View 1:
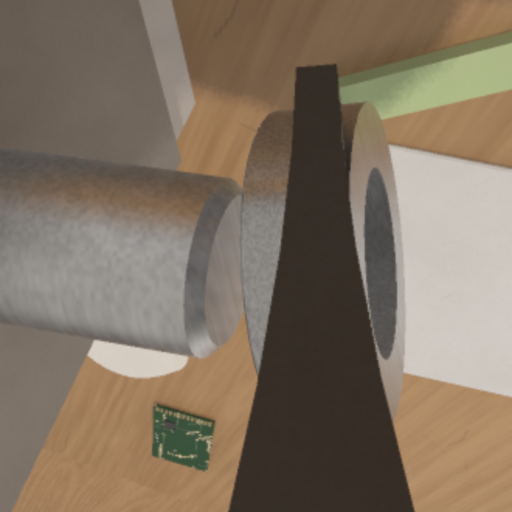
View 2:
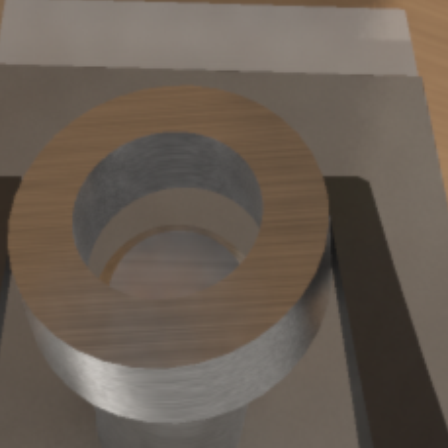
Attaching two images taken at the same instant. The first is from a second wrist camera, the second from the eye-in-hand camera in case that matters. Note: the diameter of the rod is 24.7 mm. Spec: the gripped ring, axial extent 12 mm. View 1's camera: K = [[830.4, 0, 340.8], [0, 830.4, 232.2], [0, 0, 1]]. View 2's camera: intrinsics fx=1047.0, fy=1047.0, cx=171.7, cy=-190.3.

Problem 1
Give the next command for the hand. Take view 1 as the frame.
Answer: Tilt the gripped ring's back end 12° toward the bottom of the picture and 3° away from the viewer, pivoting on its leading end. Move the gripped ring 1 mm toward the bottom of the picture. Then guide it straight on.
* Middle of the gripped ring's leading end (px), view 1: (291, 268)
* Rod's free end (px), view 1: (232, 270)
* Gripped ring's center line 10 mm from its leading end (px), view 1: (364, 264)
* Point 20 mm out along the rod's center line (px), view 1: (377, 292)
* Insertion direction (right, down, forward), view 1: [-0.97, -0.14, 0.17]
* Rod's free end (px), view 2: (180, 300)
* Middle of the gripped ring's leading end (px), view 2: (177, 265)
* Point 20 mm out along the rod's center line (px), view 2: (187, 231)
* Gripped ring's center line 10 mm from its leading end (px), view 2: (169, 220)
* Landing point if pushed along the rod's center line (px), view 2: (175, 291)
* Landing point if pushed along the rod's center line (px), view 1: (234, 259)
